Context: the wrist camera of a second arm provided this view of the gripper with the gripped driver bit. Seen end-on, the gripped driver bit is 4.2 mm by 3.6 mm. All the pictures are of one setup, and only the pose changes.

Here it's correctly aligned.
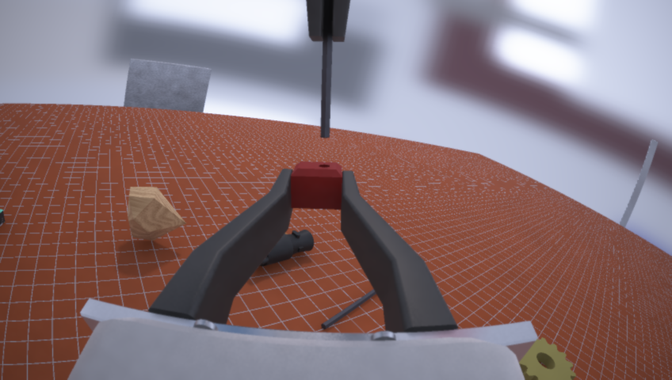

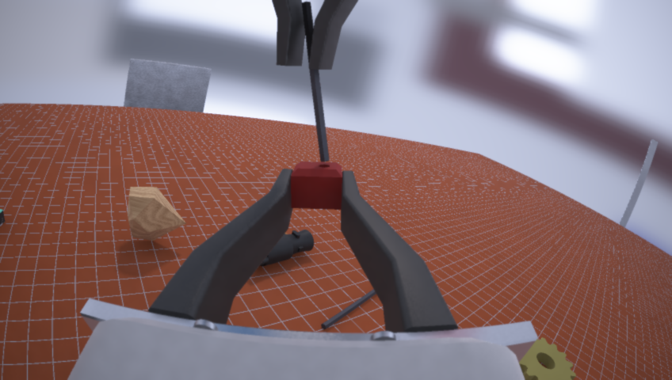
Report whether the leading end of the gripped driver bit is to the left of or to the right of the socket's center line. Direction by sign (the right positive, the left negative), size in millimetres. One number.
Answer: 0.2

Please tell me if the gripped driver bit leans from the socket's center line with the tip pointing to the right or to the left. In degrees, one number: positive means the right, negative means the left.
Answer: 8

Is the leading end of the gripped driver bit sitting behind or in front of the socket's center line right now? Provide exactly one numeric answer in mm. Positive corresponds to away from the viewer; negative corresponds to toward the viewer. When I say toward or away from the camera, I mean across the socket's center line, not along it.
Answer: 2.9
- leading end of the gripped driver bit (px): [325, 161]
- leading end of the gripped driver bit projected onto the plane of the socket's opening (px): [325, 164]
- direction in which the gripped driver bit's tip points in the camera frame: [0.11, 0.96, 0.25]

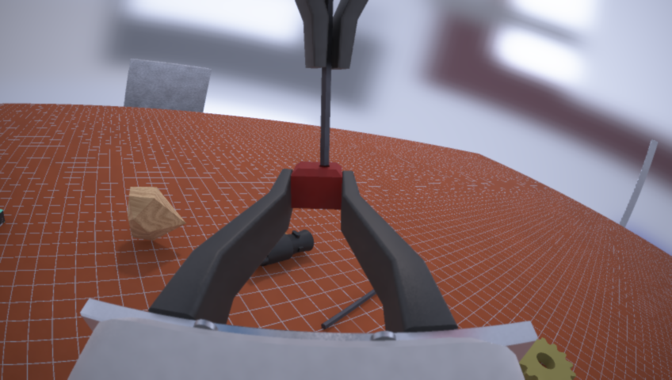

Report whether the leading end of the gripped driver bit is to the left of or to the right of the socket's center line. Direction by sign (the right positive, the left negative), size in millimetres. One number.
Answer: 0.1

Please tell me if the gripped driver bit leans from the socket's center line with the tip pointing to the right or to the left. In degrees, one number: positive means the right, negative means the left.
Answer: 0

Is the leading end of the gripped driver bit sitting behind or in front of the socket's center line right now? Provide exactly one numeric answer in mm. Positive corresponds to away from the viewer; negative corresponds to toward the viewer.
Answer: 0.1
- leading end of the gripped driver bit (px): [324, 164]
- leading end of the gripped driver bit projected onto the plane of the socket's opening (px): [324, 165]
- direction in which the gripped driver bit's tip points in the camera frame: [-0.03, 0.94, 0.34]

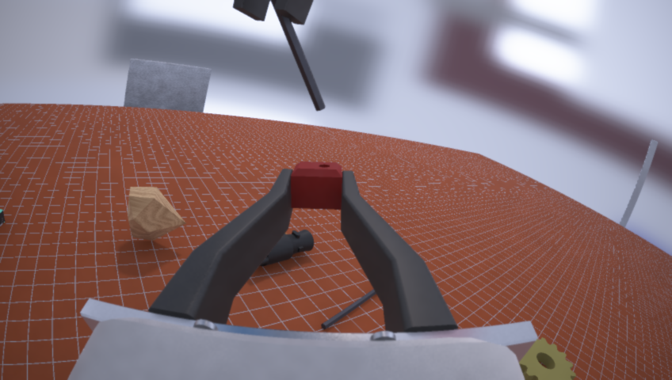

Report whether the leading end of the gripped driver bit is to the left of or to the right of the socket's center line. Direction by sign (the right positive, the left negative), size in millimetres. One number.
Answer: -1.8

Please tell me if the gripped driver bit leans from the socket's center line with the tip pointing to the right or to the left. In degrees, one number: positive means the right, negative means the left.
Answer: 22

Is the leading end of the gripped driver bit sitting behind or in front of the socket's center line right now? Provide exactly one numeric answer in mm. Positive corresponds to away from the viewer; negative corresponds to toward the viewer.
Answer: -1.1
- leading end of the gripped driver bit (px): [321, 109]
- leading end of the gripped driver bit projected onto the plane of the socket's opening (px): [319, 166]
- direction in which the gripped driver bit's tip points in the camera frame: [0.34, 0.81, 0.48]

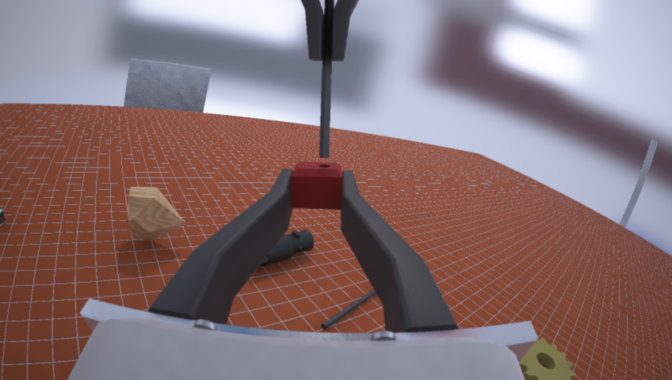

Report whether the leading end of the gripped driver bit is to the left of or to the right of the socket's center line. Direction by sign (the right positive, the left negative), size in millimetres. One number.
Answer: -0.2

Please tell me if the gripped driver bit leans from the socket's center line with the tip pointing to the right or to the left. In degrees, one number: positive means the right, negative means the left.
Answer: 0

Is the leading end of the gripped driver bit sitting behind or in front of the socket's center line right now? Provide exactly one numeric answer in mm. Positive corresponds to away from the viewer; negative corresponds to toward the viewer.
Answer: -2.4
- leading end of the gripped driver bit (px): [324, 157]
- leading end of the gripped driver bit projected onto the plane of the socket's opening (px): [323, 167]
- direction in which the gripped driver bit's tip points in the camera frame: [-0.03, 0.98, 0.20]

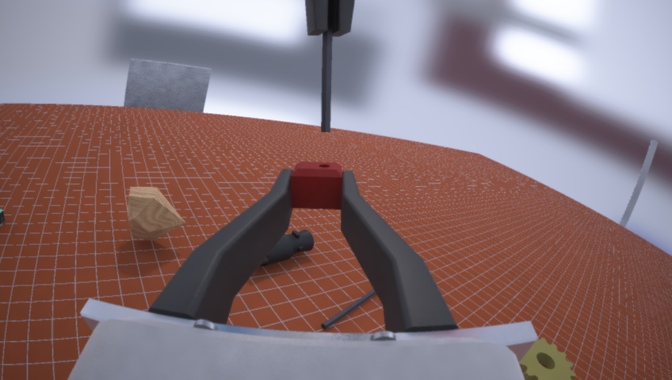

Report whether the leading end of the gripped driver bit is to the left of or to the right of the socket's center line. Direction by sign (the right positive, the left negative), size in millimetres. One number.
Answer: 0.2

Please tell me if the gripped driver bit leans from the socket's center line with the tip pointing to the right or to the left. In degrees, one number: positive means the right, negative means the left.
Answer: 1

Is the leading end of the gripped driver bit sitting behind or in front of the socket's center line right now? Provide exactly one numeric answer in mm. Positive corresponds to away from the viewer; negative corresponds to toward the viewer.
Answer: 0.1
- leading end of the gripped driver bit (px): [325, 131]
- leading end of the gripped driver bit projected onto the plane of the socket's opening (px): [324, 165]
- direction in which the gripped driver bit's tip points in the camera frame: [-0.02, 0.94, 0.34]

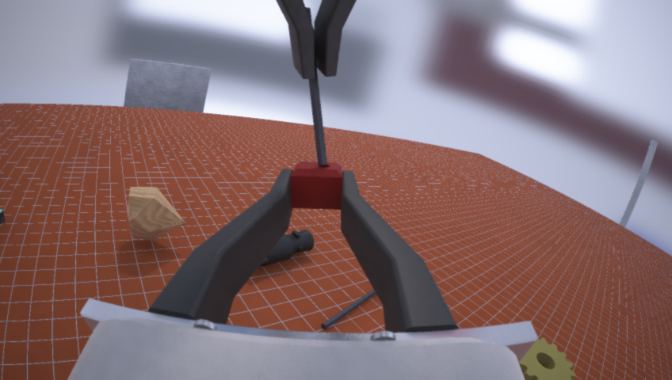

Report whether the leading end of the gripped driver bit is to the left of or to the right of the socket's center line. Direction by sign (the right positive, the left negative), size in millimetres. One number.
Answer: -0.7

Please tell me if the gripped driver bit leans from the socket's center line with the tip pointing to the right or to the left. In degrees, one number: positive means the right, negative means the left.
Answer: 8

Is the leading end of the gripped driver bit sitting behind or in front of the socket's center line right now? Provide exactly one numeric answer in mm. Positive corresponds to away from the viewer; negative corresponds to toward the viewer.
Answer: -0.9
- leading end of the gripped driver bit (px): [322, 165]
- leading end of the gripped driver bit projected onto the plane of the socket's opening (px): [322, 166]
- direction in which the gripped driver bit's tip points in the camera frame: [0.11, 0.99, 0.13]

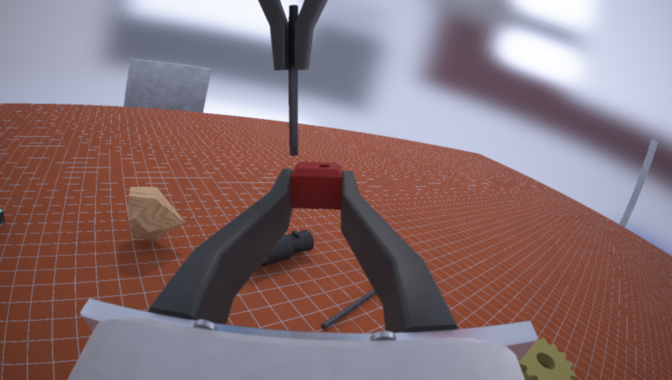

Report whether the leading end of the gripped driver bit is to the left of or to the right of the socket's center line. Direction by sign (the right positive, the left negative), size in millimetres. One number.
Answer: -13.0

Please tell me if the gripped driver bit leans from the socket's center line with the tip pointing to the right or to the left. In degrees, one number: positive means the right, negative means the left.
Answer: 1

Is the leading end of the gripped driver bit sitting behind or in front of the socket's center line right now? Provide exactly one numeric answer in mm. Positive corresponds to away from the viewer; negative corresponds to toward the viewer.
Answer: 17.7
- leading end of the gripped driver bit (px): [294, 154]
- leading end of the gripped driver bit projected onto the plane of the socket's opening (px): [294, 155]
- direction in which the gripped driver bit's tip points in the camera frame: [-0.02, 0.93, 0.37]
